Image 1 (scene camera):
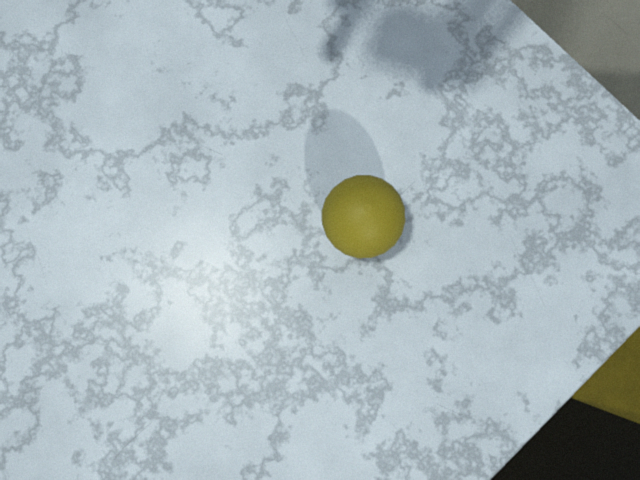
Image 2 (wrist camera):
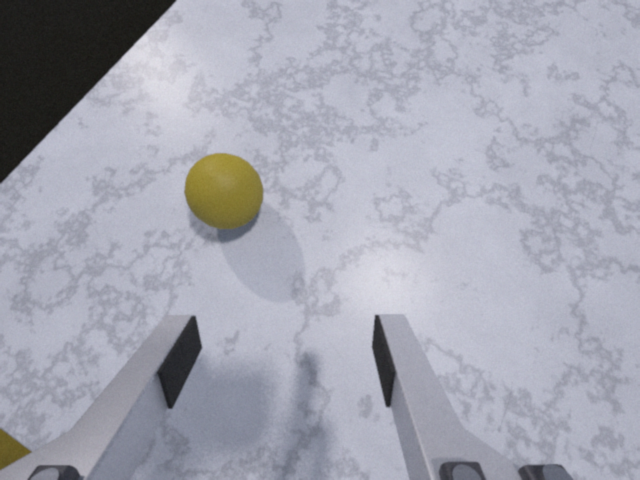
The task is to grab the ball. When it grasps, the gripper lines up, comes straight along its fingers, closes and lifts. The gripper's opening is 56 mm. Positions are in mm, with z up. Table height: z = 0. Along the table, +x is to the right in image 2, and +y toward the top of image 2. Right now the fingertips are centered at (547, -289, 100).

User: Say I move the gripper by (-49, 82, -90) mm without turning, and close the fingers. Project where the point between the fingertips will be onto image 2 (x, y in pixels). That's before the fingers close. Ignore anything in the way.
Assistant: (232, 206)

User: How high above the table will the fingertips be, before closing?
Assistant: 11 mm

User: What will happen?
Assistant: It's held firmly, and lifts cleanly.

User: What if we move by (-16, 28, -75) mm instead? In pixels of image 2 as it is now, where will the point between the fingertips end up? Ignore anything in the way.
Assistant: (274, 279)

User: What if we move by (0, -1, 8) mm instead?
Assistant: (283, 333)

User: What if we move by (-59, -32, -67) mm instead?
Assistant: (181, 394)

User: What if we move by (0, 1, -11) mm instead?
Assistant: (289, 327)

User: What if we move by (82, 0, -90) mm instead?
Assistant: (432, 329)

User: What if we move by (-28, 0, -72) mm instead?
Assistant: (249, 329)

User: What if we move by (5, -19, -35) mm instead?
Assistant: (305, 378)

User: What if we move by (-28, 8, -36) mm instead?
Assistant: (232, 311)
